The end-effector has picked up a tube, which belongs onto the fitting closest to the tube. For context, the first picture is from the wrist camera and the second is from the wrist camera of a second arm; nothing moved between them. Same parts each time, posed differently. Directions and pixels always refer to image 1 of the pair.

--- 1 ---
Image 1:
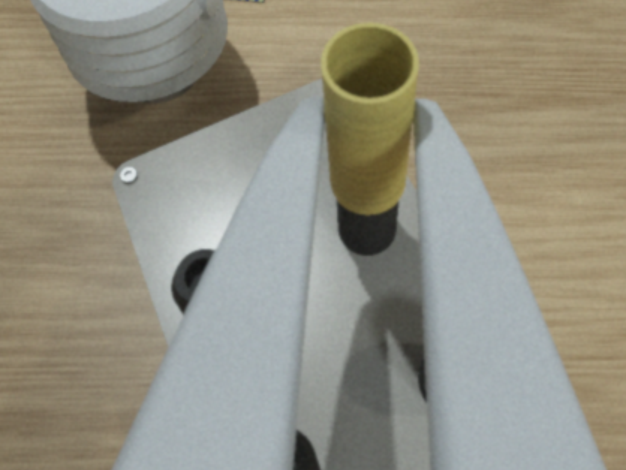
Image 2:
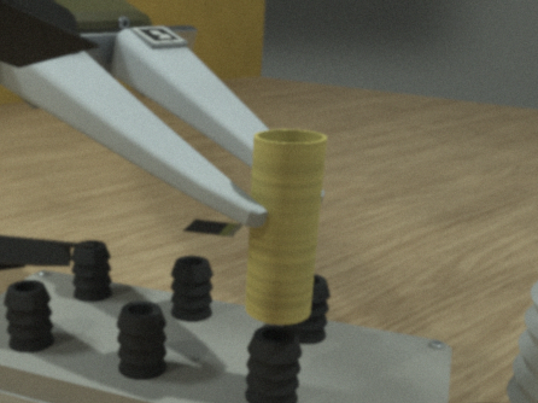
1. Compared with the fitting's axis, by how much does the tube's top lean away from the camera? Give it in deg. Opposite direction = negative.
0.0

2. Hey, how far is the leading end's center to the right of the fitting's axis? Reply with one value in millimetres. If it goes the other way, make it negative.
0

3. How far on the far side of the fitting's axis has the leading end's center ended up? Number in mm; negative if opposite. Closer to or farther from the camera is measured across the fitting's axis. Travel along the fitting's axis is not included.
0

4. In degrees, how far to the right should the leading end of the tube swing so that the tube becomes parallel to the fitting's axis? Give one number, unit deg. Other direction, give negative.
0.0

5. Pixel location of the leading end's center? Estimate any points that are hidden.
(368, 178)

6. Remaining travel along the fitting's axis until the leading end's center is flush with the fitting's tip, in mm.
9 mm

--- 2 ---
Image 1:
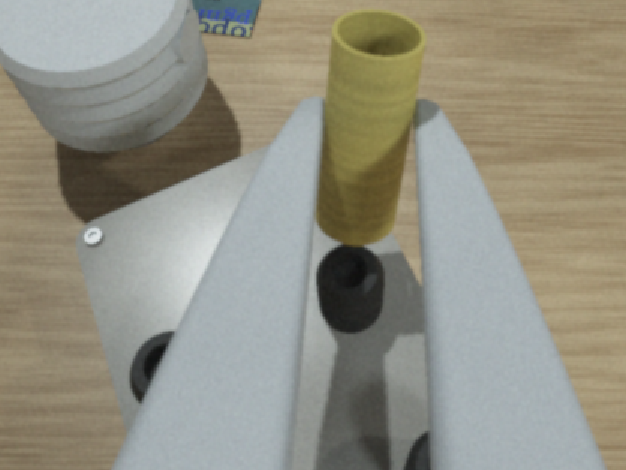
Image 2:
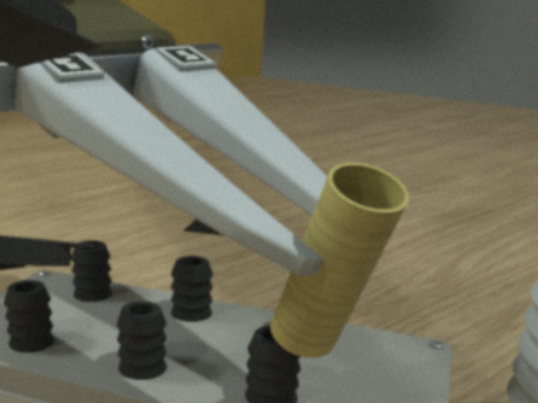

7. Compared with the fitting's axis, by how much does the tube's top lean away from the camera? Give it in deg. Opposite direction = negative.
21.0

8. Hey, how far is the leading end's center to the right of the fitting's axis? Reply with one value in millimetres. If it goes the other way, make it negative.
2

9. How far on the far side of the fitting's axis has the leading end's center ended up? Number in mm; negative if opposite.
12

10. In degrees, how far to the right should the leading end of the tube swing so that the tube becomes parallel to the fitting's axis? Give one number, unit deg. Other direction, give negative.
6.4

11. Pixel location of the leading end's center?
(355, 215)

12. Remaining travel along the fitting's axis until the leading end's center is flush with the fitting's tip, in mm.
6 mm

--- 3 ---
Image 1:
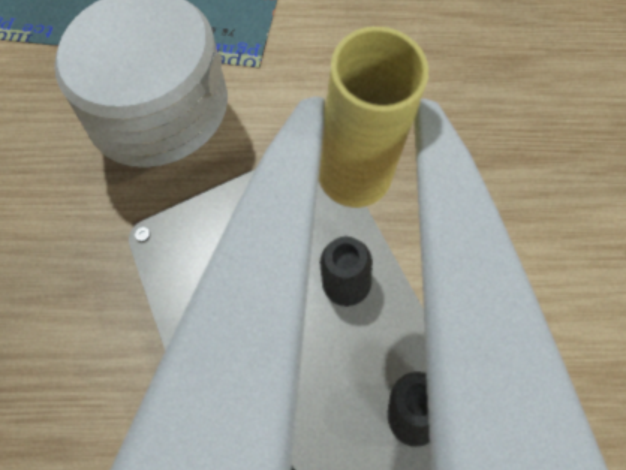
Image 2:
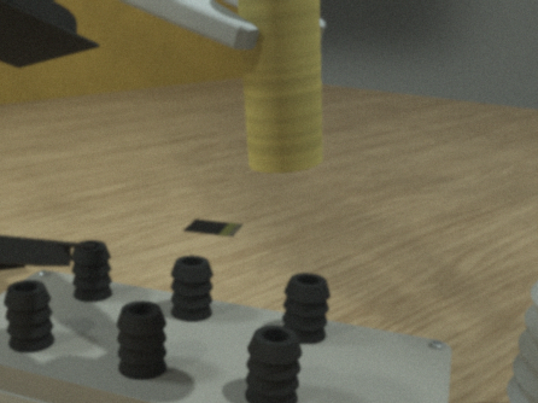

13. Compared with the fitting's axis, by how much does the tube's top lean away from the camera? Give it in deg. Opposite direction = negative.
-3.7

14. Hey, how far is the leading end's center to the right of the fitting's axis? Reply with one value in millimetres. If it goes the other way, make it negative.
3

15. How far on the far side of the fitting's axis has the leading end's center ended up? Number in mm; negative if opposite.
2

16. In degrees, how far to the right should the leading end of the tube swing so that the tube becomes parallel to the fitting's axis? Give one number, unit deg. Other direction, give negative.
5.8

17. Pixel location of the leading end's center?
(354, 171)

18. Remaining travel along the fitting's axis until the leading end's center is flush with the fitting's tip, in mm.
57 mm
